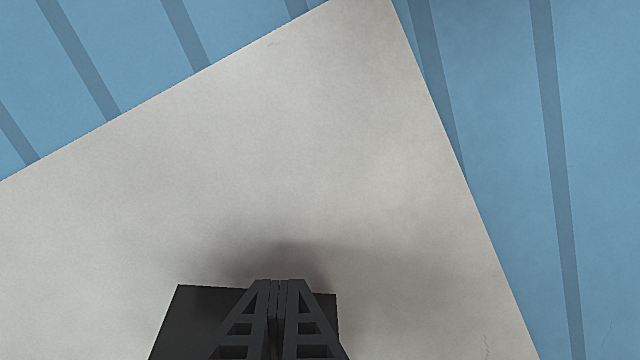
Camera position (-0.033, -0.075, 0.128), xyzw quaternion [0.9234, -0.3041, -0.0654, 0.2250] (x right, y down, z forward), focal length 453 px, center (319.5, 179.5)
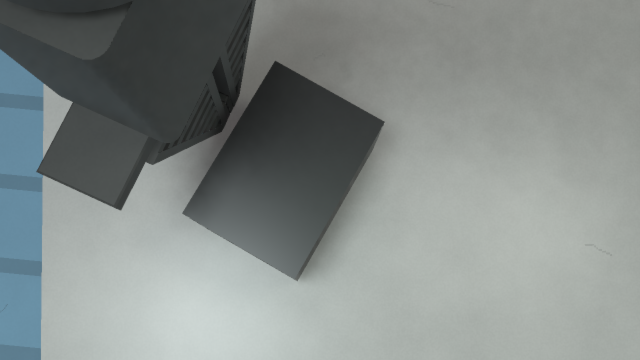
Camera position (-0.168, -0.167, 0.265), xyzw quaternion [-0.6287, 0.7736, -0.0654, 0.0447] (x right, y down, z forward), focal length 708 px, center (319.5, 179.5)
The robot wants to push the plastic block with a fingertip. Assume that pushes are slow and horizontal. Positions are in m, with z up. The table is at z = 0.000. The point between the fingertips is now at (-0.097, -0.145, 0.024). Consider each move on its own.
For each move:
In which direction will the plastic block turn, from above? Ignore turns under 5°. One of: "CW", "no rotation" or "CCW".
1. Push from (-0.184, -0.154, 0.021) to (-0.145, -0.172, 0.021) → CCW
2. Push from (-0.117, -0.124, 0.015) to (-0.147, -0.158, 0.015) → CCW
